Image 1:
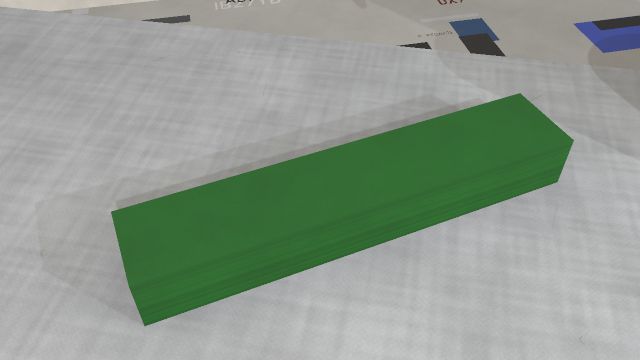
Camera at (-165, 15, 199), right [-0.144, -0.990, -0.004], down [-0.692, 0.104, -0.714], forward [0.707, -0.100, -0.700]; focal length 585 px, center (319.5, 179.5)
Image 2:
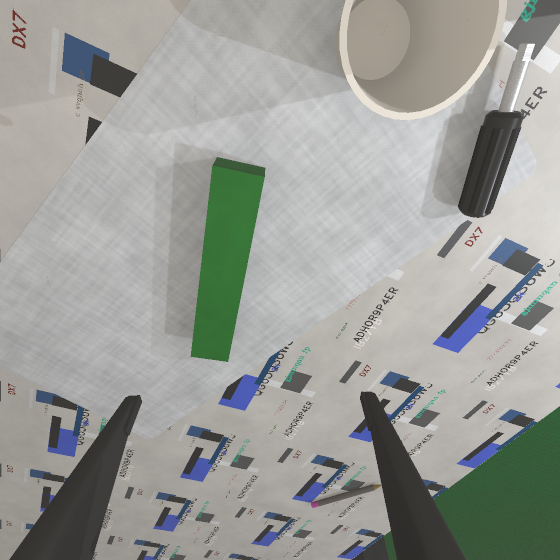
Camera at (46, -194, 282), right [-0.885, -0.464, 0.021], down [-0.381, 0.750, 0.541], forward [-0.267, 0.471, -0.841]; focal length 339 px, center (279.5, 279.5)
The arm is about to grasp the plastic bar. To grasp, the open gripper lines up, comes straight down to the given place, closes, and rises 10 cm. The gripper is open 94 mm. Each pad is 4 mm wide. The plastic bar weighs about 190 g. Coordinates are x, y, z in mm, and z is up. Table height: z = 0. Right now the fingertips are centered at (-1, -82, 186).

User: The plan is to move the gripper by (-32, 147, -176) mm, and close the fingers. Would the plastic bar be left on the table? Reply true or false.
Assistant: true

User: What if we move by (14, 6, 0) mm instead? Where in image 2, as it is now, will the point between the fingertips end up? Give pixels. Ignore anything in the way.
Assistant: (215, 395)

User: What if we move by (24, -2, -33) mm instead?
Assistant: (211, 322)

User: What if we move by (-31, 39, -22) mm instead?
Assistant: (274, 420)

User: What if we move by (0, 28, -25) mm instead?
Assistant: (231, 388)

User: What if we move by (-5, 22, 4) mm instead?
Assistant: (241, 435)

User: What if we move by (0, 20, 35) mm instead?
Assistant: (224, 505)

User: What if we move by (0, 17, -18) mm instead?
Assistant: (238, 387)

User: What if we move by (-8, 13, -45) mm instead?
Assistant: (258, 348)
